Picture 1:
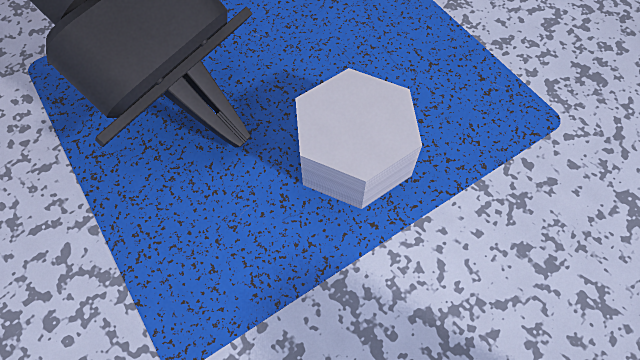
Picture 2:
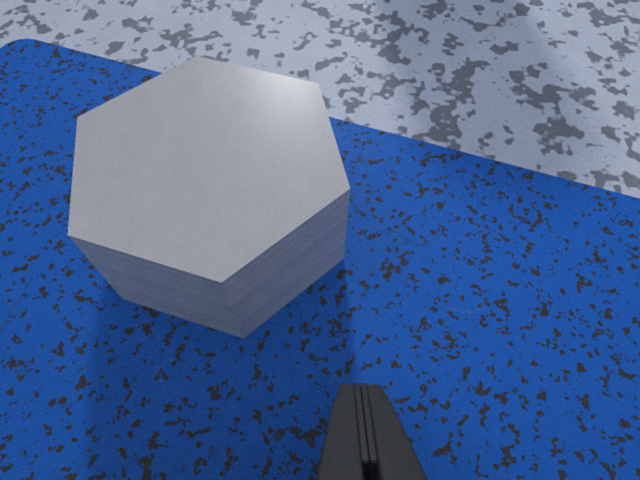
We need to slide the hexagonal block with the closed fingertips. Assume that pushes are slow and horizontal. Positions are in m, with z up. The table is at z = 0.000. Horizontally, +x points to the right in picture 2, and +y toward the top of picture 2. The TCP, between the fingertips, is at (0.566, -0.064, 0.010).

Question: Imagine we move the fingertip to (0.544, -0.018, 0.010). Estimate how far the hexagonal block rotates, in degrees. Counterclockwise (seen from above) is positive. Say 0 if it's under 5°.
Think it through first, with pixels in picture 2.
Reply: The push goes from (359, 396) to (281, 236).
In picture 2, it goes mostly up.
The center of mass is at (219, 192). Projected to the push's height, it's at (223, 208).
The push's line passes right of the center of mass.
Pushing up, right of the center of mass, turns it counterclockwise.
Answer: 8
